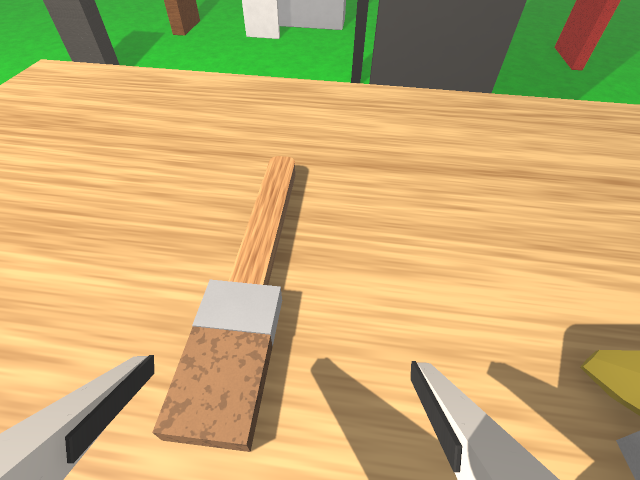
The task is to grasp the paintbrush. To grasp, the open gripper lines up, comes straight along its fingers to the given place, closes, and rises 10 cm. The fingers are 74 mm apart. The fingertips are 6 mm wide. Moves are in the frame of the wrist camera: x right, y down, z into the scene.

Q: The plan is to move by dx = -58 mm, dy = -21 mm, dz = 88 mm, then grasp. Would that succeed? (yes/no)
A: no

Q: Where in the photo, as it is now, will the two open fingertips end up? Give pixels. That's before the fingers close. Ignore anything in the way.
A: (121, 268) and (260, 271)
